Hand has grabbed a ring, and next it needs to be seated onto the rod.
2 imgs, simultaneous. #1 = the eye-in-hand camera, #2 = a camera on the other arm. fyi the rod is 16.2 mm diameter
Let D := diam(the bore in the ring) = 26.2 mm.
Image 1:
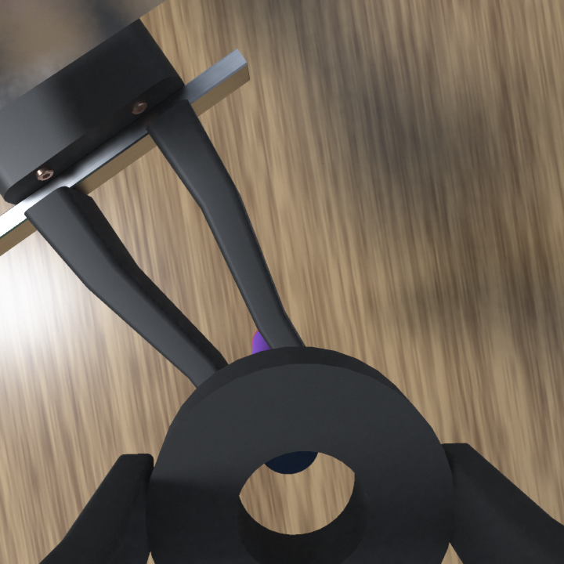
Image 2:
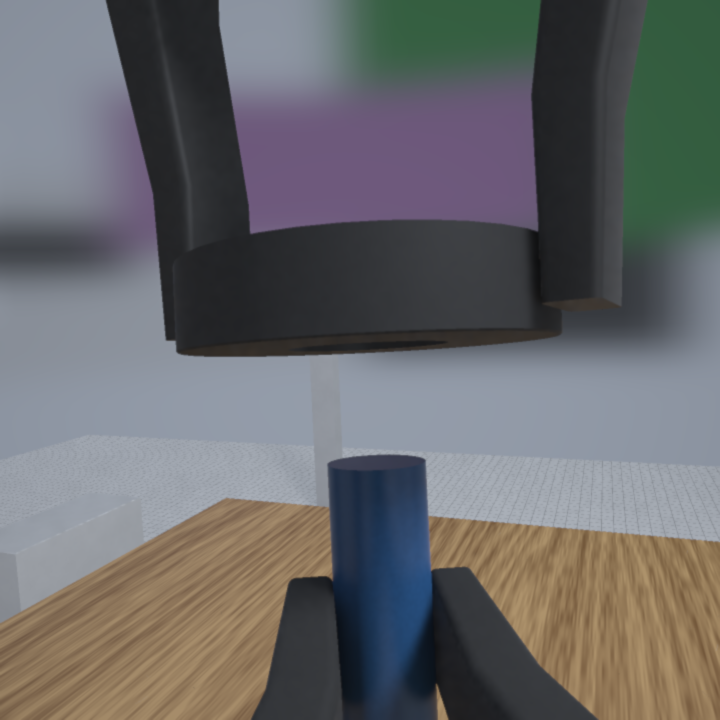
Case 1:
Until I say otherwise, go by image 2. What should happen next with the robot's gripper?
It's lined up and straight, so push it straight on.

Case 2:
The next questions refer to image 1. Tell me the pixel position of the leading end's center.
(296, 479)

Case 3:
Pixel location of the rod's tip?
(288, 444)

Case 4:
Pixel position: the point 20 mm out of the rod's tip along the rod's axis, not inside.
(294, 483)

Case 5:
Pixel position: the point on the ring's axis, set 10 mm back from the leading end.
(300, 505)

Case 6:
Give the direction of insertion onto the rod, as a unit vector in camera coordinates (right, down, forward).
[-0.04, -0.11, 0.99]

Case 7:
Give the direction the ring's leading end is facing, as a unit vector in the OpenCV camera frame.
[-0.05, -0.12, 0.99]

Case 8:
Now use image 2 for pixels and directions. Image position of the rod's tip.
(376, 461)

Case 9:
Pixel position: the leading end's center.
(367, 346)

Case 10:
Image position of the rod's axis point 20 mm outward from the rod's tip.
(370, 340)

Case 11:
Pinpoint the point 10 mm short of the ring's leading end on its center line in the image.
(364, 285)

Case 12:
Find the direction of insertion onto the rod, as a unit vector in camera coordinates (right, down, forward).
[0.05, 1.00, -0.01]

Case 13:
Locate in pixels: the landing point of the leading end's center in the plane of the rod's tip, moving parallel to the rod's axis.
(373, 462)

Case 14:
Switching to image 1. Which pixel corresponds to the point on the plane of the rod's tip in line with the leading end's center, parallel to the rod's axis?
(289, 443)
